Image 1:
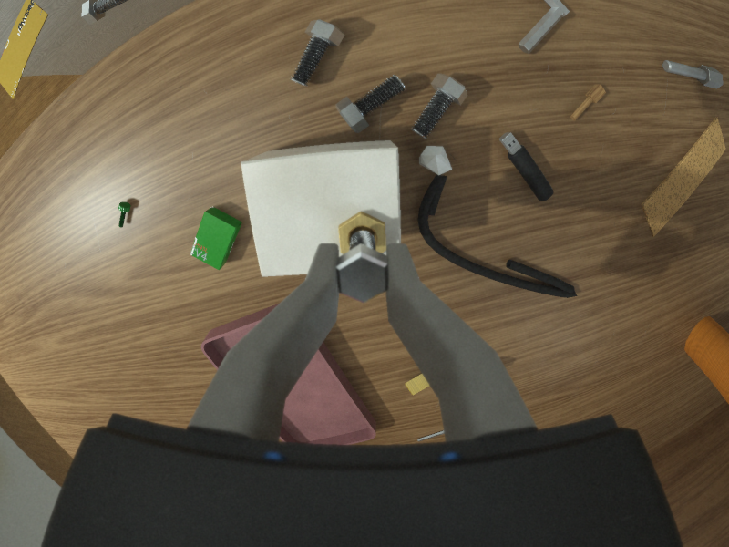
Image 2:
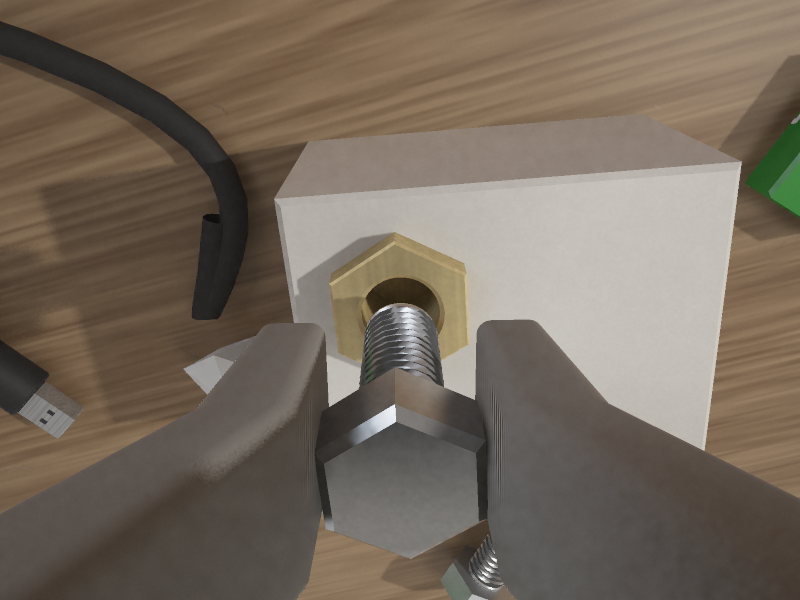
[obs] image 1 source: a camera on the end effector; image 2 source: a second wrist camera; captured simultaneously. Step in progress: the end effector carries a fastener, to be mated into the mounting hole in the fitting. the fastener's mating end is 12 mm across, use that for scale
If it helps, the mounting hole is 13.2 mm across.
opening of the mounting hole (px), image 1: [362, 239]
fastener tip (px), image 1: [362, 241]
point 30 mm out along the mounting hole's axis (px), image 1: [362, 266]
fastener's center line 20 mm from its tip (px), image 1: [362, 259]
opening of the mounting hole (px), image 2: [400, 315]
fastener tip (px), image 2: [400, 334]
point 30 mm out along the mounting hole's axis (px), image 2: [402, 416]
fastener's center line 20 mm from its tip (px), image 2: [401, 402]
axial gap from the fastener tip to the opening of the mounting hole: 0.0052 m
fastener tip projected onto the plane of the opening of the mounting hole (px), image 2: [400, 320]
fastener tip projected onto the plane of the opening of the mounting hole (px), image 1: [362, 237]
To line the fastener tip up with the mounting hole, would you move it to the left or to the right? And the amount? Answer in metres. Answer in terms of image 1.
0.0000 m
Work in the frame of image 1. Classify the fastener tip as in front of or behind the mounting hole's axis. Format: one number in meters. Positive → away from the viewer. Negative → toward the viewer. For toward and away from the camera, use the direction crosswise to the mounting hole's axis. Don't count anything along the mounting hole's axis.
-0.0010
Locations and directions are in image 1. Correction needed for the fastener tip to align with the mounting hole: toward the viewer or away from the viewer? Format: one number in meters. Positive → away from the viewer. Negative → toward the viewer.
0.0010
